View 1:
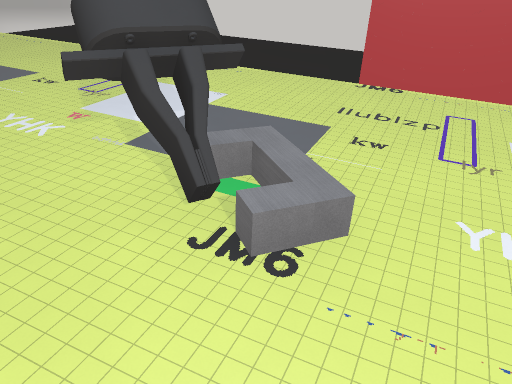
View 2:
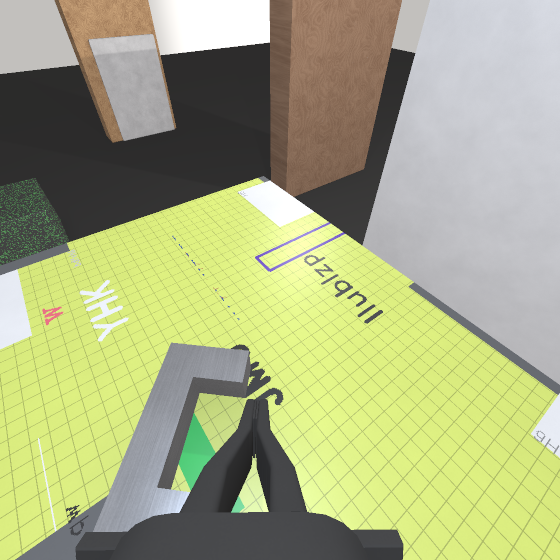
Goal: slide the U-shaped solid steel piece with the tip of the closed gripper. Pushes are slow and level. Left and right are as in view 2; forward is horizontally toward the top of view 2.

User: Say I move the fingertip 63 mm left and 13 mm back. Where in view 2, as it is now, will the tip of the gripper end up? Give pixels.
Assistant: [142, 441]

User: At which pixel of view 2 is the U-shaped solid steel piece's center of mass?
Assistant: [180, 432]

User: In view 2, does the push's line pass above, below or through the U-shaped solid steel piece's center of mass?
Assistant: Through it

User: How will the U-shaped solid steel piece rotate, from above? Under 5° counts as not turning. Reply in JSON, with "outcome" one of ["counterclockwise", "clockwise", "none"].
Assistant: {"outcome": "none"}

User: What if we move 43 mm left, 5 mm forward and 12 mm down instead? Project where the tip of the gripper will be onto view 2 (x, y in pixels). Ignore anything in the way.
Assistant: [188, 415]

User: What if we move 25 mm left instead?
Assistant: [213, 417]
